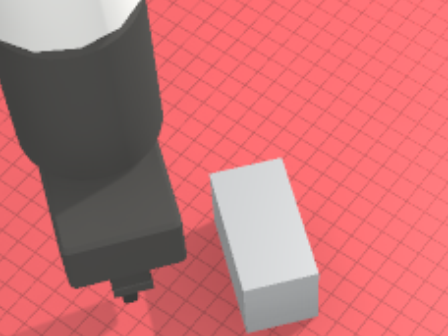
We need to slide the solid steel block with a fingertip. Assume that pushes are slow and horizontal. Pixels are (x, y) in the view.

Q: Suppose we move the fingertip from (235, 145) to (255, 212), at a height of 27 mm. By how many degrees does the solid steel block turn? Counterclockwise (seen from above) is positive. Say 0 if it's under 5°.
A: 0
